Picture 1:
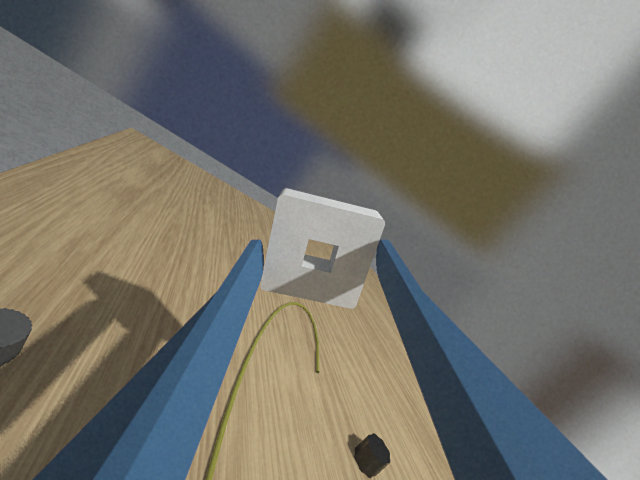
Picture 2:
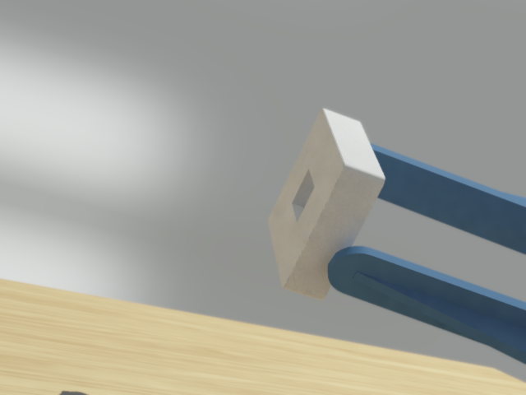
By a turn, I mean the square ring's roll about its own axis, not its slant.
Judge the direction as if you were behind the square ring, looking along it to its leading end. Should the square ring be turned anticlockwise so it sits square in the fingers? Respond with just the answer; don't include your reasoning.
yes
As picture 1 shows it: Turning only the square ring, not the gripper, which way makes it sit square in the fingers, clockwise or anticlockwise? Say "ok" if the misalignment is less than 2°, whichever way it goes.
anticlockwise
